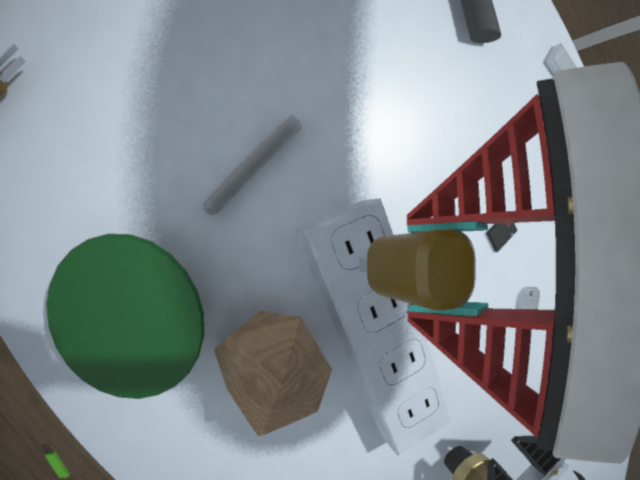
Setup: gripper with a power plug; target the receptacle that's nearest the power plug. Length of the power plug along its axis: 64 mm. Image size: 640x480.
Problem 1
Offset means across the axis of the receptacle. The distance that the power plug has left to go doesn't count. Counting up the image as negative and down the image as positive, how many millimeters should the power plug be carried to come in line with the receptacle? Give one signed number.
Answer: -8.8 mm
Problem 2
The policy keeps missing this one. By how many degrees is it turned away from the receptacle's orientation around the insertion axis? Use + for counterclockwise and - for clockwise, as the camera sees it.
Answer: -23°
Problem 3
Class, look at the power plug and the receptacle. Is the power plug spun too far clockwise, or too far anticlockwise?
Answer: clockwise
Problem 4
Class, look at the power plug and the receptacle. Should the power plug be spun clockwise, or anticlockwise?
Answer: anticlockwise
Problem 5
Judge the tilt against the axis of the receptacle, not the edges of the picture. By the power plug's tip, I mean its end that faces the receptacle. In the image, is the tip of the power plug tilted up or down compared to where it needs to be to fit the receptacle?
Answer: down
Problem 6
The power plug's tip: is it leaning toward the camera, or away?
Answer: away
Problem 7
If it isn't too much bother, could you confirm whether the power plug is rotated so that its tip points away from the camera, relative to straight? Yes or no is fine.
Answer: Yes
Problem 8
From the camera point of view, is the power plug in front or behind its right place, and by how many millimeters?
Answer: Behind, 2.3 mm
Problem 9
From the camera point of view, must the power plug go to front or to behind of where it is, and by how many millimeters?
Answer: To front, 2.3 mm
